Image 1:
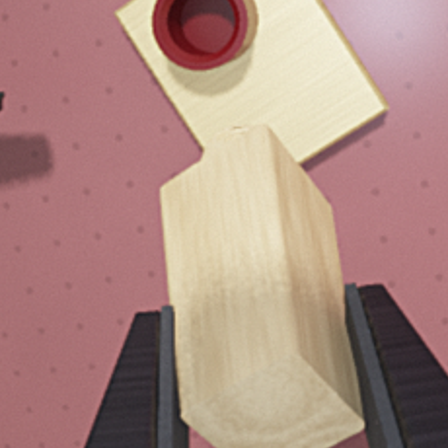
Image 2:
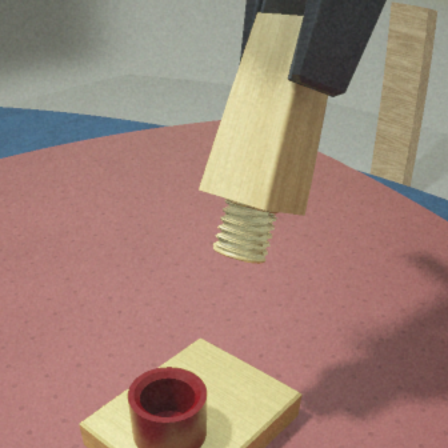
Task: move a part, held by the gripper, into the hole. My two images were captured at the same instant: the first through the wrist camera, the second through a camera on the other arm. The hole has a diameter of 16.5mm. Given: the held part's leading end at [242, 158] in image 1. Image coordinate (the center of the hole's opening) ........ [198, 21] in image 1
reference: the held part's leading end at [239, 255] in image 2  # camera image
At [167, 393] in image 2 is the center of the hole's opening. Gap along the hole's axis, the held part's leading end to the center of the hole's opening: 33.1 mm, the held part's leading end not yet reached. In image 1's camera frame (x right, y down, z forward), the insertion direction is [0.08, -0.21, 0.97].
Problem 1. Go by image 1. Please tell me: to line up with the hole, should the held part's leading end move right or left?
Left

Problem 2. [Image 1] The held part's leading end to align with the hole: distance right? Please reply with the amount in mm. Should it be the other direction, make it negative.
-15.7

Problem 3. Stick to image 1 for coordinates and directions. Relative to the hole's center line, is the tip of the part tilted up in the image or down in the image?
Up

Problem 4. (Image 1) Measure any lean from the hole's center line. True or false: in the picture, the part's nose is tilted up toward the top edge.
True

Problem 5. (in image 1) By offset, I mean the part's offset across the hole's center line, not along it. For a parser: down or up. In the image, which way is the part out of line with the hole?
down

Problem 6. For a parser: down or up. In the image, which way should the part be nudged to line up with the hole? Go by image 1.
up
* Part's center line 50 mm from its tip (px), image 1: [262, 325]
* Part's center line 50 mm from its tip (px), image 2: [283, 86]
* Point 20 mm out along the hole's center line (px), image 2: [164, 339]
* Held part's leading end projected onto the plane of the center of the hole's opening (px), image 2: [234, 345]
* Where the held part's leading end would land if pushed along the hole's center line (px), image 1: [266, 131]

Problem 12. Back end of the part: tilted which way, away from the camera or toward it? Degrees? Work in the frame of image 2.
Away from the camera, 17°
